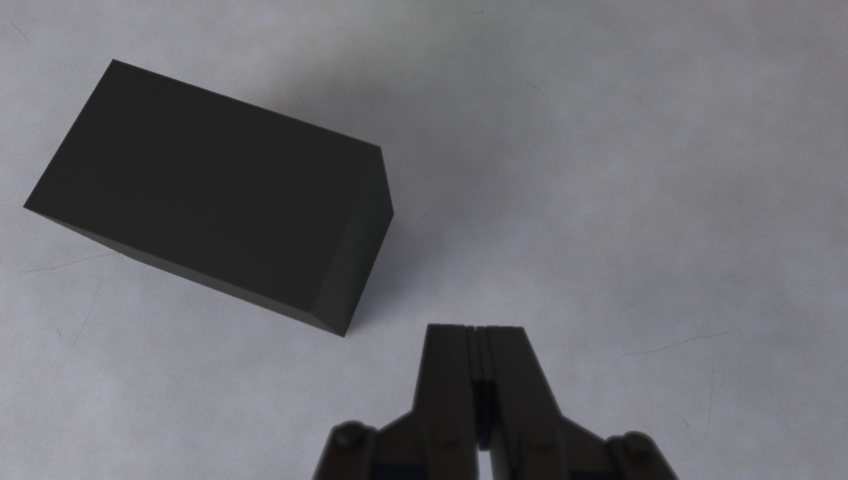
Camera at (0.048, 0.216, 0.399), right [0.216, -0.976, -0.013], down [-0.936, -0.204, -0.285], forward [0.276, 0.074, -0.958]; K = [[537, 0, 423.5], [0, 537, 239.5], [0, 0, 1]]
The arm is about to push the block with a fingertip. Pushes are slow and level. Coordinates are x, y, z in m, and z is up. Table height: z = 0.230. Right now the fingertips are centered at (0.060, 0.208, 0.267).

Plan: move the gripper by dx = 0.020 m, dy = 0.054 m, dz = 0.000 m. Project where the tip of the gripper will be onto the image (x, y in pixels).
(284, 235)

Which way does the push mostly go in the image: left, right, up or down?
left

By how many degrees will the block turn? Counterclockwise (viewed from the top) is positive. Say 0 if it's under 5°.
0

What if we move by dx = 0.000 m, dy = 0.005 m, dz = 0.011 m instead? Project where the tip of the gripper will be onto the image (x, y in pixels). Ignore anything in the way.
(453, 349)

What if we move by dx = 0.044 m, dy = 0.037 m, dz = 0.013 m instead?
(364, 143)

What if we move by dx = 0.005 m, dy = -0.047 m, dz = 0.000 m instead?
(673, 379)

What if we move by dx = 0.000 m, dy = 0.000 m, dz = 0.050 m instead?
(498, 333)
